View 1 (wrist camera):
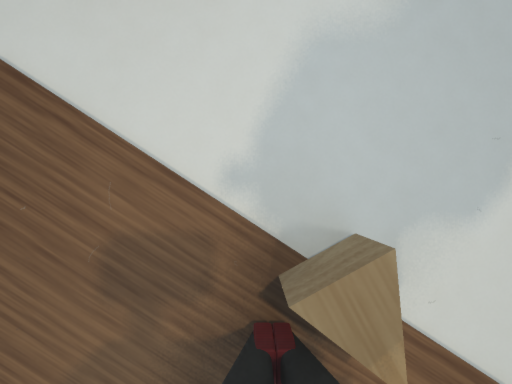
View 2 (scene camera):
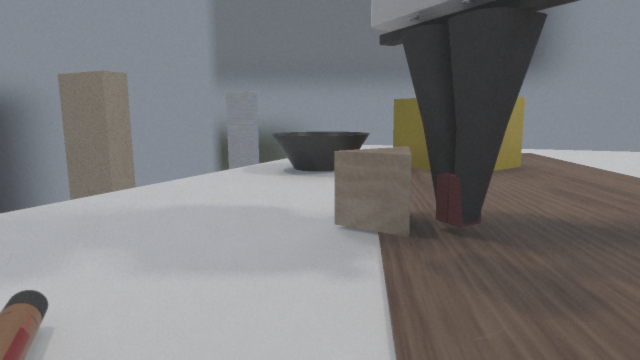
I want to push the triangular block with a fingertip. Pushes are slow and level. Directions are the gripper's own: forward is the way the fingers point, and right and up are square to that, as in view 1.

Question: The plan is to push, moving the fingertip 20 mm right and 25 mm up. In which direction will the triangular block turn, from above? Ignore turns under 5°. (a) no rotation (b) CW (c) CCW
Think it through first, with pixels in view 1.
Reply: The push goes from [271, 338] to [315, 284].
In view 1, it goes mostly up.
The center of mass is at [346, 298]. Projected to the push's height, it's at [335, 287].
The push's line passes left of the center of mass.
Pushing up, left of the center of mass, turns it clockwise.
Answer: b

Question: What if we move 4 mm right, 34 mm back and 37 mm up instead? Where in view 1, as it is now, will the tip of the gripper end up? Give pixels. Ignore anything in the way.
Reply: [289, 280]
